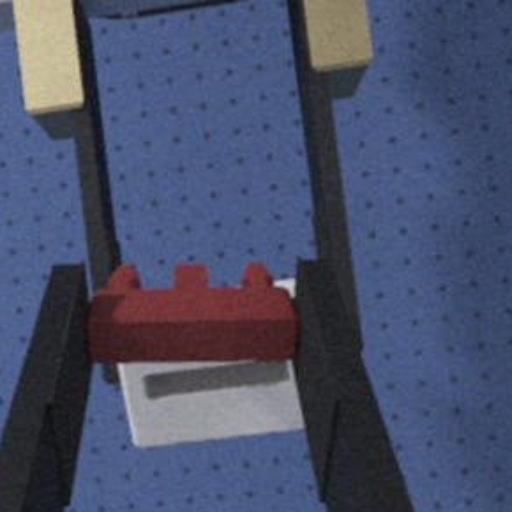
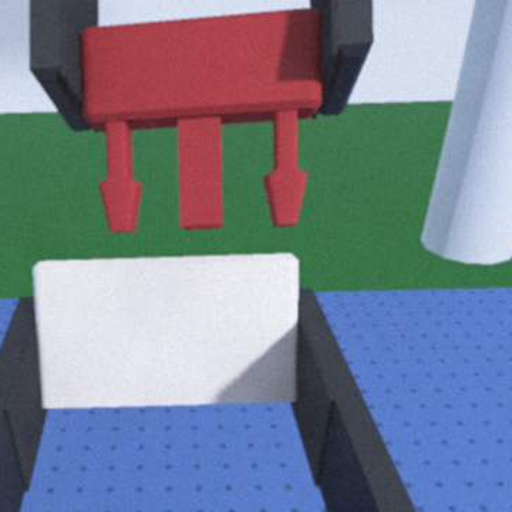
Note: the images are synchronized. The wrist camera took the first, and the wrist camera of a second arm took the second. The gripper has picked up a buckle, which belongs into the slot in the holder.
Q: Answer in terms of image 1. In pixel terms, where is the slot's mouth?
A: (216, 379)
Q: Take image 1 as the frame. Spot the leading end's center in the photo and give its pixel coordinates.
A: (190, 277)
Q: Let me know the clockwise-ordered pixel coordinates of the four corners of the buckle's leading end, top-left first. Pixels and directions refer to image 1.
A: (118, 264), (262, 262), (261, 290), (120, 293)
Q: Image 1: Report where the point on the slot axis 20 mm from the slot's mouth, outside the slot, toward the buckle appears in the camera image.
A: (219, 424)
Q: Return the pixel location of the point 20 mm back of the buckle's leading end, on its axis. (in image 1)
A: (191, 313)
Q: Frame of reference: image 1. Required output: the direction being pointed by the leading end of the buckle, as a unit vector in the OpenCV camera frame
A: [0.01, -0.42, 0.91]
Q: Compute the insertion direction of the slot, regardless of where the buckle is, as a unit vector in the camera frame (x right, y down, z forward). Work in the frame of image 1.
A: [0.01, -0.42, 0.91]
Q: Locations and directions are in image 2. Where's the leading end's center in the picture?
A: (201, 228)
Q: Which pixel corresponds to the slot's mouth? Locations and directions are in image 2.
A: (183, 257)
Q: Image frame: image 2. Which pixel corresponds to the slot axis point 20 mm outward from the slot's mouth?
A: (181, 163)
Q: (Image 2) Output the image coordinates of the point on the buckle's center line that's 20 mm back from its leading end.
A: (199, 105)
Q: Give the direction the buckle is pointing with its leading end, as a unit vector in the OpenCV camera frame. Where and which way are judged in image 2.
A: [0.03, 0.99, 0.14]
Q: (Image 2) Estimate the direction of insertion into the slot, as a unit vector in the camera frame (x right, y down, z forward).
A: [0.03, 0.99, 0.14]
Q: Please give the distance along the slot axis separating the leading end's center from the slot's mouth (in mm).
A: 5
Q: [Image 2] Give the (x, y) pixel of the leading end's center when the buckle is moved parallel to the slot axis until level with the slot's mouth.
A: (202, 255)
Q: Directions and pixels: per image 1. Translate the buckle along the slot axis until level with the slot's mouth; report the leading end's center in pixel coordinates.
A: (190, 270)
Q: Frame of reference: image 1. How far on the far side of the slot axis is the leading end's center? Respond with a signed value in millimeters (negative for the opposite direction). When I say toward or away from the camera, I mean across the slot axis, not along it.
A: -28
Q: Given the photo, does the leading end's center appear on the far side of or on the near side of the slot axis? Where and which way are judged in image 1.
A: Near side
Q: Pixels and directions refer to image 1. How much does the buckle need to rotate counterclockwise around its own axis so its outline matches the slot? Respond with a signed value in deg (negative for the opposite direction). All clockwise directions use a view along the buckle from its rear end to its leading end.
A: 7
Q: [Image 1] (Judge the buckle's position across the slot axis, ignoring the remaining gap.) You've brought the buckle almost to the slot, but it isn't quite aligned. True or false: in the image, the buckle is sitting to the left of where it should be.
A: True
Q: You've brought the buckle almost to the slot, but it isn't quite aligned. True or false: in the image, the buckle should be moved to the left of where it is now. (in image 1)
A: False
